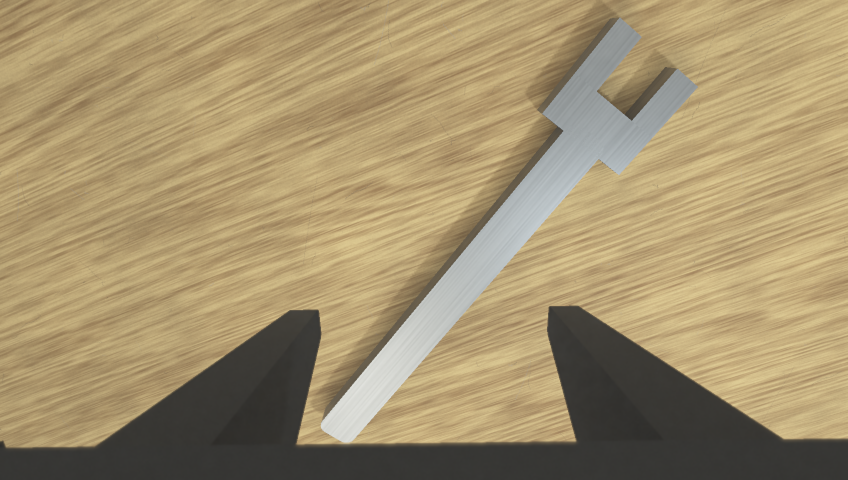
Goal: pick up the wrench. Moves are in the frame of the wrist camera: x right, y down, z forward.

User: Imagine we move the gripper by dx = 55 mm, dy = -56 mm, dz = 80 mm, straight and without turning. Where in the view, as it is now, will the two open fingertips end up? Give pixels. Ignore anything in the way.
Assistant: [505, 142] and [643, 139]

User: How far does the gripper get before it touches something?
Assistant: All the way

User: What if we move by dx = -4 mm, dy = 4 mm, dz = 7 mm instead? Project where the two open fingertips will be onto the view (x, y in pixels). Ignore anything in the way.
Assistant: [311, 331] and [525, 328]

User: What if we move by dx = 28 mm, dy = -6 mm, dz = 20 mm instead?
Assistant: [438, 289] and [633, 286]

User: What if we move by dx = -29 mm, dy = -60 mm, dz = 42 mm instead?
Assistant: [252, 106] and [420, 103]
